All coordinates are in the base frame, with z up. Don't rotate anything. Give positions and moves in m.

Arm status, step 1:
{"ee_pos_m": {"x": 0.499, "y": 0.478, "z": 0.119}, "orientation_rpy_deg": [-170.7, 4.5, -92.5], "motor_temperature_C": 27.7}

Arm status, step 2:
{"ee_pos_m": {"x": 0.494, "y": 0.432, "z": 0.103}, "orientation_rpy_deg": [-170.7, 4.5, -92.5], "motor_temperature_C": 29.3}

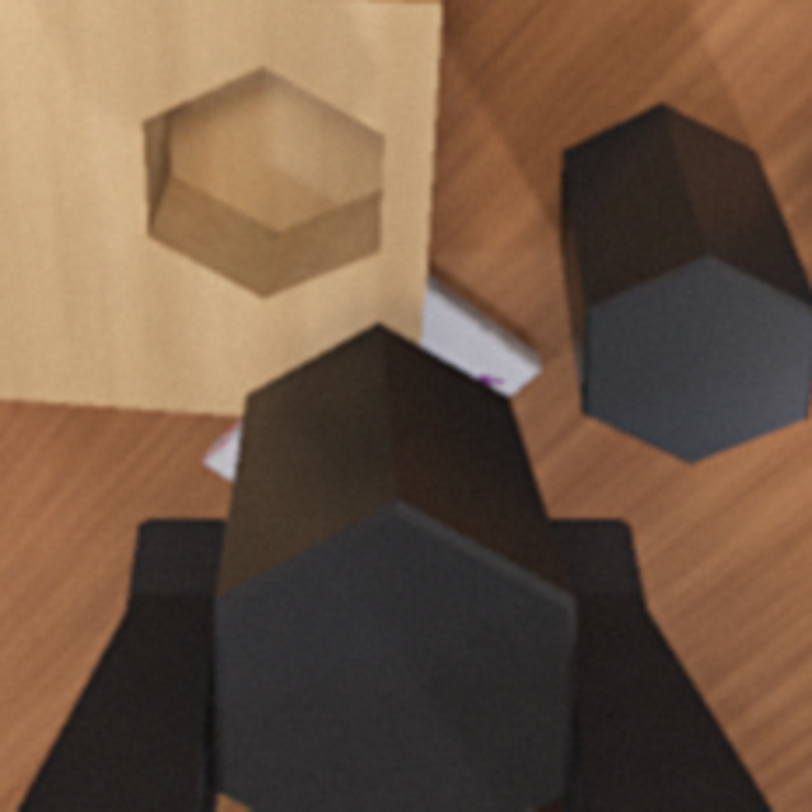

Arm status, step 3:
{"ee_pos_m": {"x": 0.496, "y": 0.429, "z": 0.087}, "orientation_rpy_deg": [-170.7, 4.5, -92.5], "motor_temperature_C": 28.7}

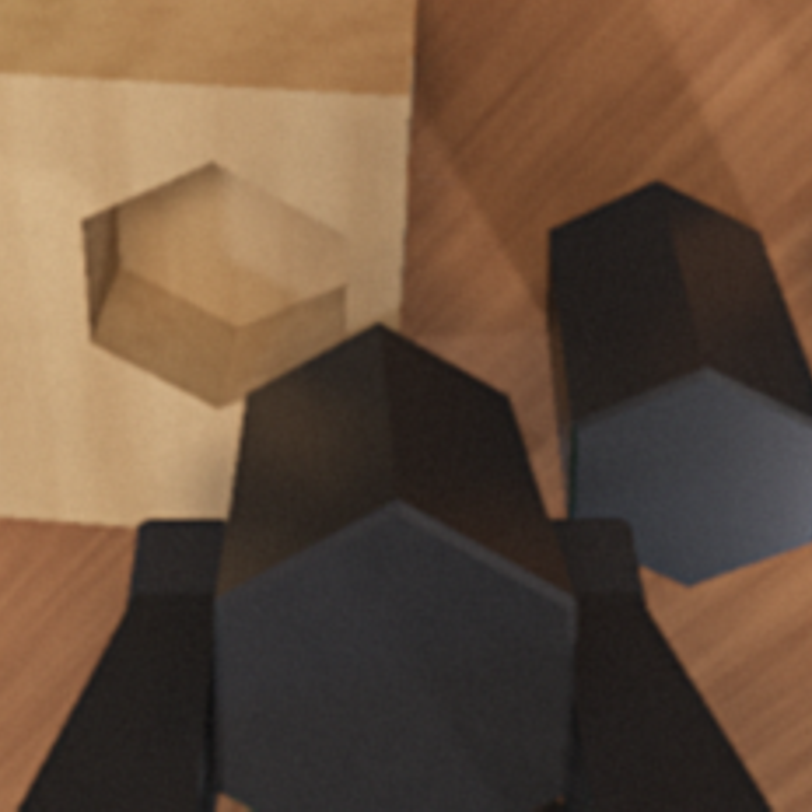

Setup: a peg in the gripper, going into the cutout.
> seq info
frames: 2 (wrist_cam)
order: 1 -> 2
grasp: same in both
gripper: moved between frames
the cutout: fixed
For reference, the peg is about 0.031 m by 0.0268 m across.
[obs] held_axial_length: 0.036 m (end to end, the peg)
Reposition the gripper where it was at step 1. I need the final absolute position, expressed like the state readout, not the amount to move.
{"x": 0.499, "y": 0.478, "z": 0.119}
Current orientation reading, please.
[-170.7, 4.5, -92.5]
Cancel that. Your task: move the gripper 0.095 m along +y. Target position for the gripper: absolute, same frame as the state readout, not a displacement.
{"x": 0.496, "y": 0.524, "z": 0.087}
